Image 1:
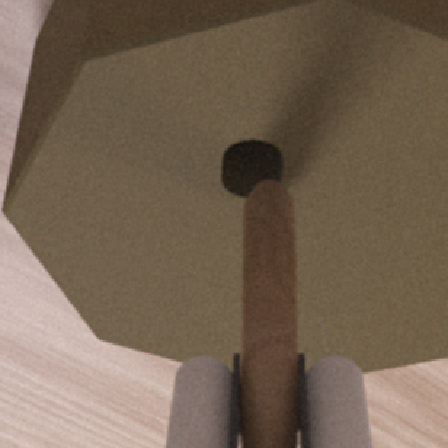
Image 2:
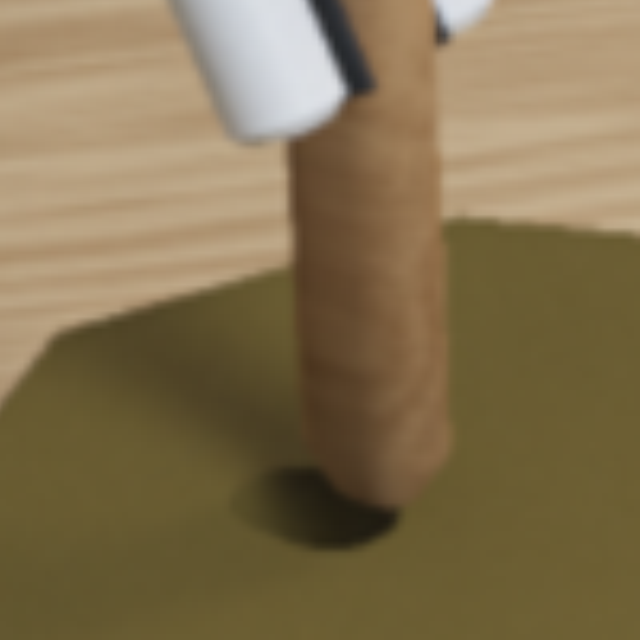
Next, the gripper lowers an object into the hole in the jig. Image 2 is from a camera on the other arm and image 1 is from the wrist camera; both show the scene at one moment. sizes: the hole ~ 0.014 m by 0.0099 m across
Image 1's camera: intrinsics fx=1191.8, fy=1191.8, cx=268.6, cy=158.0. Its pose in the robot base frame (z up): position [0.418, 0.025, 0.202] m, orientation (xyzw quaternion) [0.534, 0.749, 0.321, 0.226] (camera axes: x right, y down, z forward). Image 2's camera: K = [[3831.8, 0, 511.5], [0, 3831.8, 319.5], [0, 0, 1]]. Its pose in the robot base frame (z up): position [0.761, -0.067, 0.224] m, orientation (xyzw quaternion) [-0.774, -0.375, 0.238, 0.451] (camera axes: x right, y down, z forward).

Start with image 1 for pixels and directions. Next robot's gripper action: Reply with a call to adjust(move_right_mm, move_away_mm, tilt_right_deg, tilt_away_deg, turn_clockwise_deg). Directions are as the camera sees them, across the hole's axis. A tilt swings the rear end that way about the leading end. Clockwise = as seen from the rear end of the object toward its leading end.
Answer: adjust(-2.8, -4.0, 0, -1, 0)
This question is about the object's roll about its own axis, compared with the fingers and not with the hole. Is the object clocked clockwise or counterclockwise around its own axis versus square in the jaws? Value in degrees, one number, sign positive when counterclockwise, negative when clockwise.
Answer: -4
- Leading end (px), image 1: [269, 194]
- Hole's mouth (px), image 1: [251, 169]
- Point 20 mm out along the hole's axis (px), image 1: [251, 267]
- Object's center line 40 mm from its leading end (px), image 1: [269, 410]
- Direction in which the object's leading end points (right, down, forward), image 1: [0.00, -0.73, 0.68]
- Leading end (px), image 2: [377, 485]
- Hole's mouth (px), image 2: [315, 507]
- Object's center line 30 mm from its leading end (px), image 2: [361, 133]
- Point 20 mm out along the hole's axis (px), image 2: [300, 277]
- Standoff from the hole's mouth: 0.0018 m
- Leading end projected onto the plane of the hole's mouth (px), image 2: [378, 505]
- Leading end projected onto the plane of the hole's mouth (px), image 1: [269, 186]
